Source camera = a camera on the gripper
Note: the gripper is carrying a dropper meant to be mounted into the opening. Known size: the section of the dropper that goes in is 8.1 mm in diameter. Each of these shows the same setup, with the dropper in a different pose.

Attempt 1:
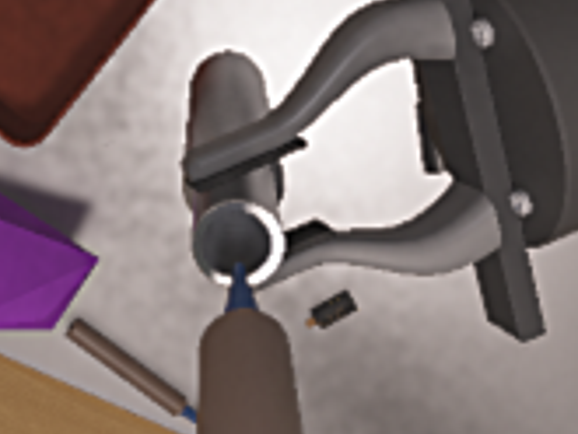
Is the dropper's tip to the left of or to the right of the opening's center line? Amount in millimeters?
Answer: 0.0 mm
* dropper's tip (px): (238,266)

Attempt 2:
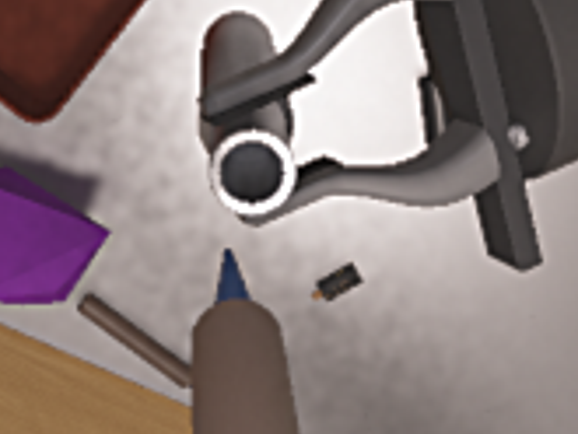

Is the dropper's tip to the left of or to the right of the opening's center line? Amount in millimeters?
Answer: 5.4 mm left
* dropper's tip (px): (228,252)

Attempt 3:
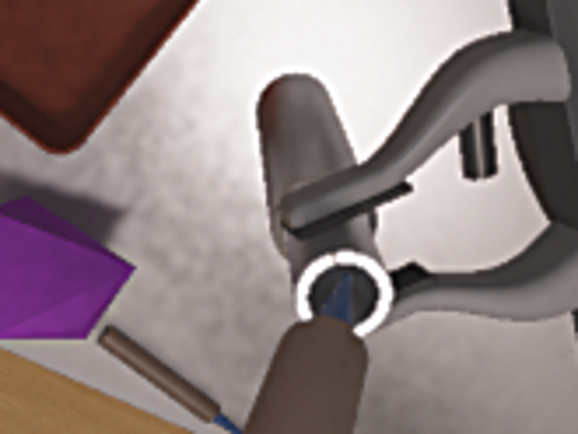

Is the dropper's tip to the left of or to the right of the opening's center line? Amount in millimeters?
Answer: 1.6 mm right
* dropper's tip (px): (347,277)

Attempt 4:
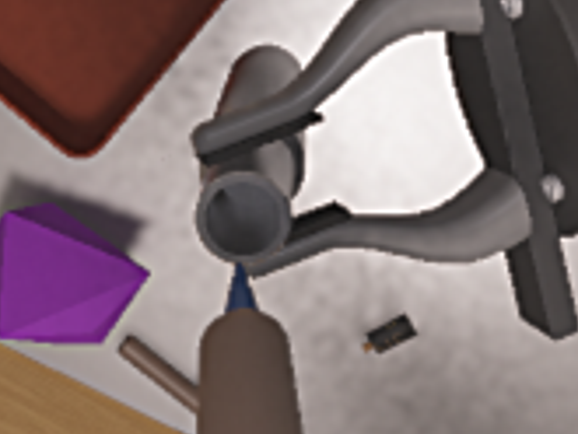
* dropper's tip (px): (238,266)

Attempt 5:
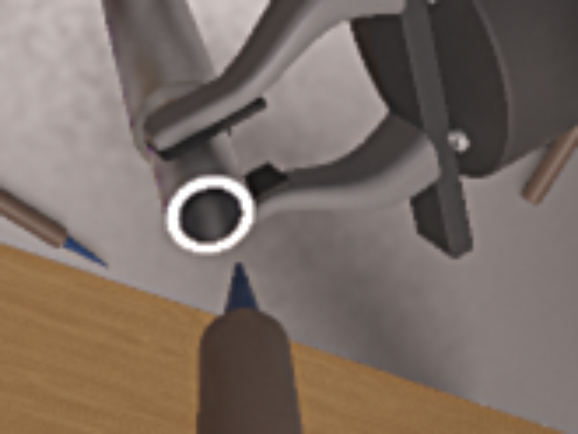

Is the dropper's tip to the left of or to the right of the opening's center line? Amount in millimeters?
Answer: 2.1 mm right
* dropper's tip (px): (238,266)

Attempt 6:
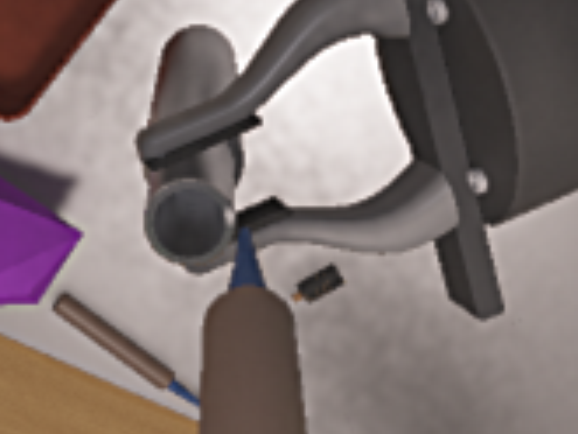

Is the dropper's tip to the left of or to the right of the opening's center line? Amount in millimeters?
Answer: 9.7 mm right
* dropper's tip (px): (245,231)

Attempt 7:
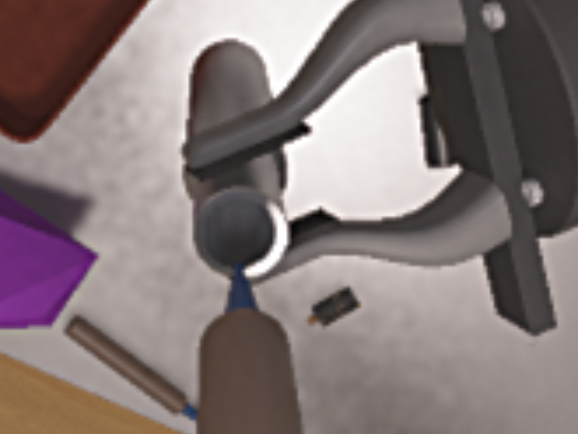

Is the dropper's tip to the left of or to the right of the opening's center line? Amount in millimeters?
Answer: 0.6 mm left
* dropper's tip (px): (238,266)

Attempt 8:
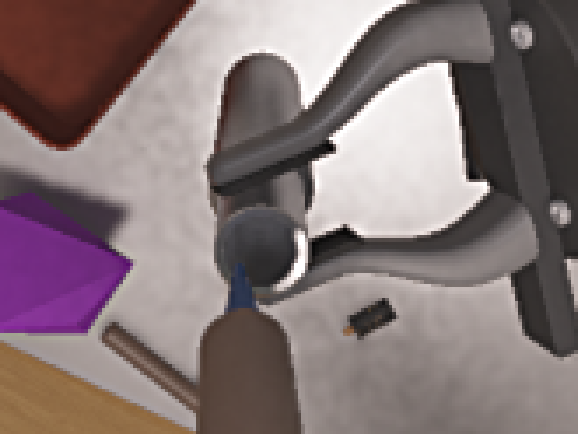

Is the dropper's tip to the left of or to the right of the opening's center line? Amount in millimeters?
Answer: 3.7 mm left
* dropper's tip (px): (238,266)
